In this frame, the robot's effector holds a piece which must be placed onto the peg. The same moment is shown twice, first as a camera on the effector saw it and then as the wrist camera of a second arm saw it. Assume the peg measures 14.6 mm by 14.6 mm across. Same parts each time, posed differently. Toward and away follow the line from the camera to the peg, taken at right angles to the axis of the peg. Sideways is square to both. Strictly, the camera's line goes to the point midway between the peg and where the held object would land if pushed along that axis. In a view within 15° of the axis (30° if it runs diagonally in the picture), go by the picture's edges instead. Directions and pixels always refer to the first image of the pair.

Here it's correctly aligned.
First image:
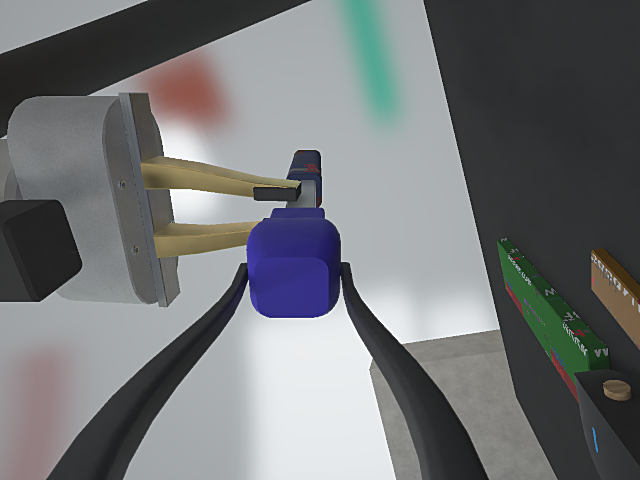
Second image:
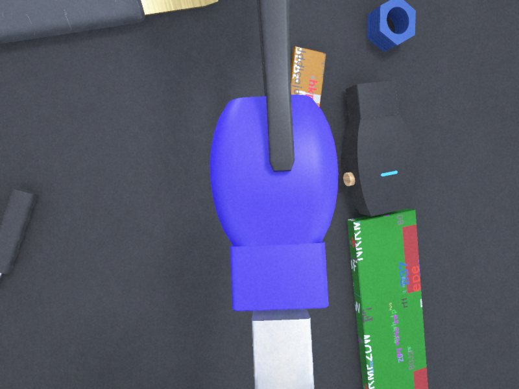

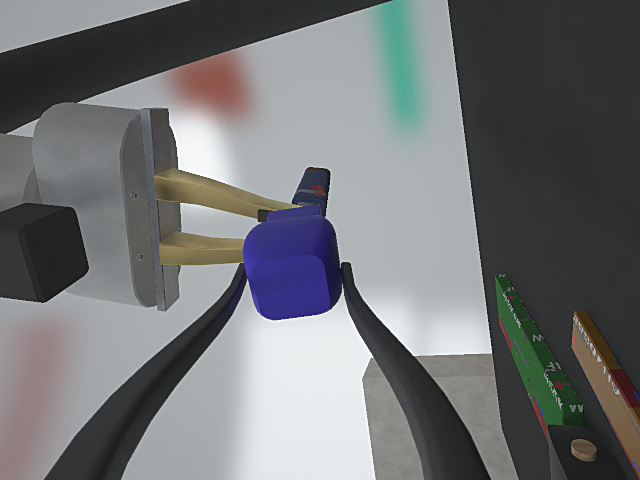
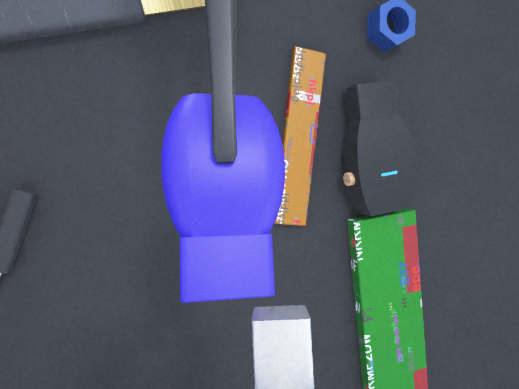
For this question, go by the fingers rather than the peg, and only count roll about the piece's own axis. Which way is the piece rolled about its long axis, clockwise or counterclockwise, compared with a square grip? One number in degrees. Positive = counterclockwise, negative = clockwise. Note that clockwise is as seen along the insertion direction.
+8
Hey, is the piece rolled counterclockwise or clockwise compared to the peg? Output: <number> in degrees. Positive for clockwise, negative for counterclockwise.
-13
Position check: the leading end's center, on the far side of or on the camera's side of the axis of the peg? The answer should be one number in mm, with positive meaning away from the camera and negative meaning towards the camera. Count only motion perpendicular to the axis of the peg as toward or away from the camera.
-14.4
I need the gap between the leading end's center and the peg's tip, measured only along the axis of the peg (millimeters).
5.4 mm

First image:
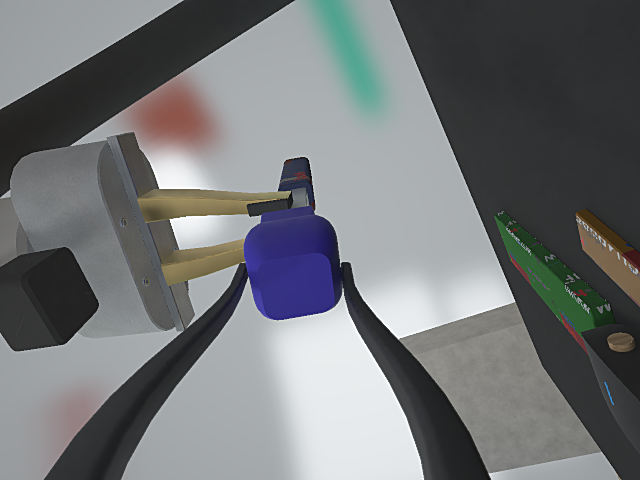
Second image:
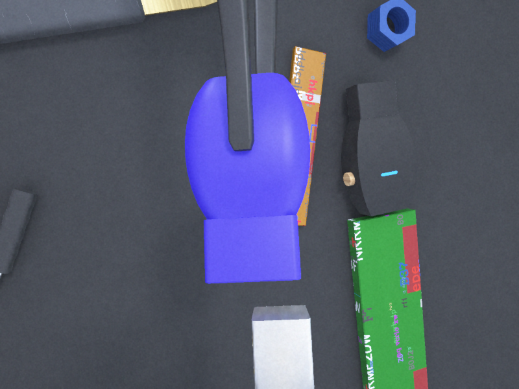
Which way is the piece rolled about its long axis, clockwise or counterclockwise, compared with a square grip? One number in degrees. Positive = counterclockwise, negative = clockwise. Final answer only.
+7
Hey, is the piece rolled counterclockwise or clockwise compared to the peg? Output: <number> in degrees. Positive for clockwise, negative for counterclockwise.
+2
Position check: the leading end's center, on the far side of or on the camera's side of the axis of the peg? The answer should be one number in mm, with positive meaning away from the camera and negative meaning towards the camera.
-5.5
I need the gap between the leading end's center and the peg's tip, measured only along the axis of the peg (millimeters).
9.6 mm

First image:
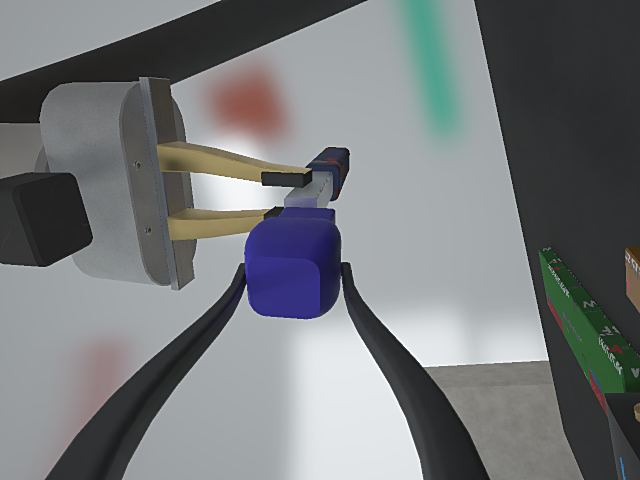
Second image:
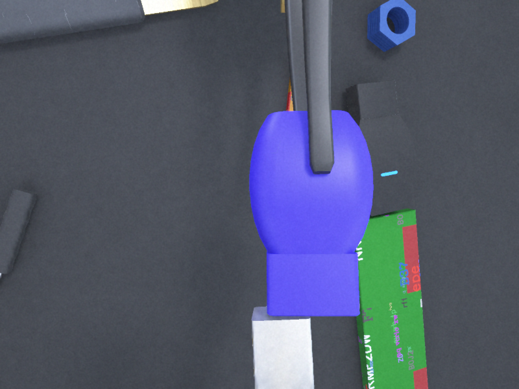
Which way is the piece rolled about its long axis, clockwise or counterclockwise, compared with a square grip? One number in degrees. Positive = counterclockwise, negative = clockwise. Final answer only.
0
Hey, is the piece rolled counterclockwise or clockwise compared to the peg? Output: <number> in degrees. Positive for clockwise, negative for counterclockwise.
0
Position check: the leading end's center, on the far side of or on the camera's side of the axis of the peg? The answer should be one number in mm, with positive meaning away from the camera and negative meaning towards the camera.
+4.9
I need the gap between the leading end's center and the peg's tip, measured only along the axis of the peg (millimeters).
0.6 mm

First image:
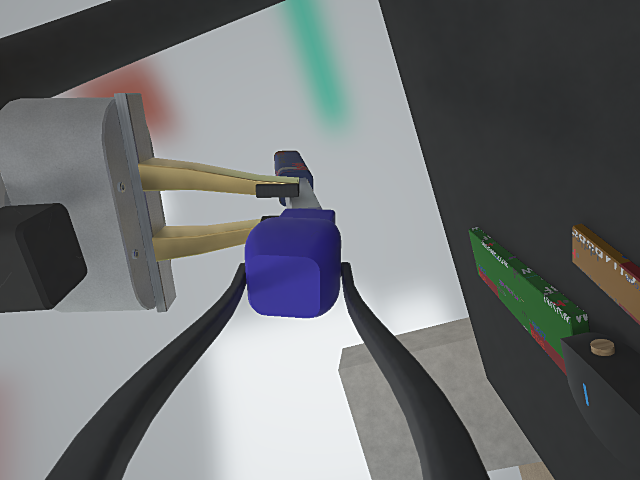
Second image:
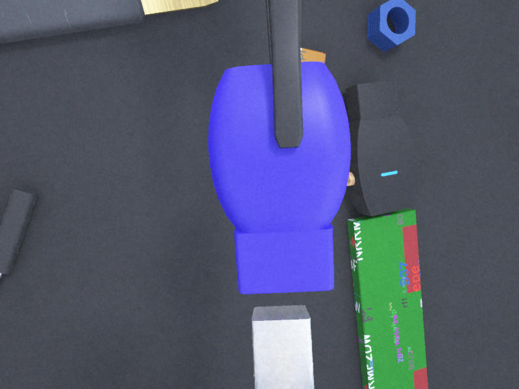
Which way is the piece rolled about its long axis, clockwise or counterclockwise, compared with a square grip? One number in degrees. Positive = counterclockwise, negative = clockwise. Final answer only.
0
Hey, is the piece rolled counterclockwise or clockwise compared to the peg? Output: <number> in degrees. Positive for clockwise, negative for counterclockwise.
+1
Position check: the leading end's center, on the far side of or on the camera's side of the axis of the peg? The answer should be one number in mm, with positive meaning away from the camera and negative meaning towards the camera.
+1.7
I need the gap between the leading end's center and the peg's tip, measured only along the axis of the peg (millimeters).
10.2 mm
